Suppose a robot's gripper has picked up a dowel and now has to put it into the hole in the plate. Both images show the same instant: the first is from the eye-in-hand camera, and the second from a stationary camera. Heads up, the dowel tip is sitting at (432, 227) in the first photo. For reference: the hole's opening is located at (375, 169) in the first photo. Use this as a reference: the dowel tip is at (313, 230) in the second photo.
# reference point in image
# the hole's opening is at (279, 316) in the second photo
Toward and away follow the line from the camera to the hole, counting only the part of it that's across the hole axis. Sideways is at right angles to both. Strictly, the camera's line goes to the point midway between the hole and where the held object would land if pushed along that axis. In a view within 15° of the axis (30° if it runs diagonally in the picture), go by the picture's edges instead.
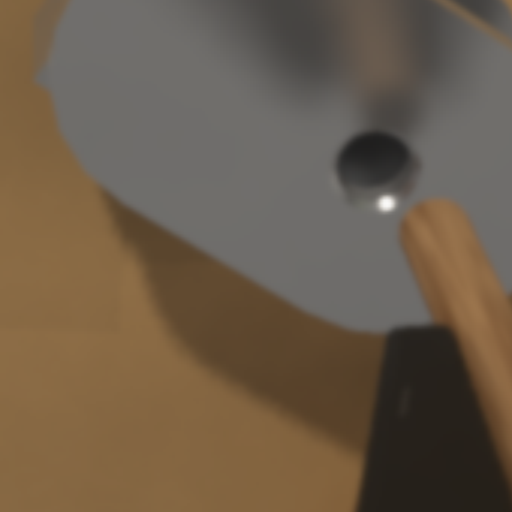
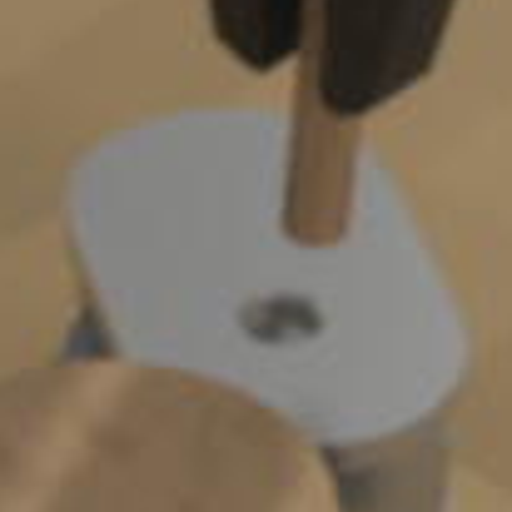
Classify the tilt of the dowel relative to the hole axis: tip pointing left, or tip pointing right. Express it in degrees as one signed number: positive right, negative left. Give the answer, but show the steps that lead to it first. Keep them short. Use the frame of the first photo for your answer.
Tip at (432, 227)
20 mm back along its center line: (503, 382)
If it were straight, that would be at (488, 381)
The difference has a component of 13.8 px right
At about 17.13 px/mm, that's 13.8 / 17.13 = 0.8 mm
Its rear end leans asin(0.8 / 20) = 2° that way, so its tip points left
Answer: -2
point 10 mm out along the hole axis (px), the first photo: (396, 233)
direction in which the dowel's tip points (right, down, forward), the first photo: [-0.05, -0.43, 0.90]
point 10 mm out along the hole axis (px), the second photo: (286, 206)
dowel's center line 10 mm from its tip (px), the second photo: (326, 120)
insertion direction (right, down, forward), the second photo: [0.02, 0.79, 0.61]
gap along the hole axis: 9.2 mm
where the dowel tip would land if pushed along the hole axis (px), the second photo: (306, 332)
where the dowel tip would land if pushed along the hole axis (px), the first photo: (411, 169)
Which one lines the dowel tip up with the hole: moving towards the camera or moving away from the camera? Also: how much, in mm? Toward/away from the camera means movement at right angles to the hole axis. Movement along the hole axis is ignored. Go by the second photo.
away, 1.6 mm
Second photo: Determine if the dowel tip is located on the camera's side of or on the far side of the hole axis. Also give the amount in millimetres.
camera's side, 1.6 mm
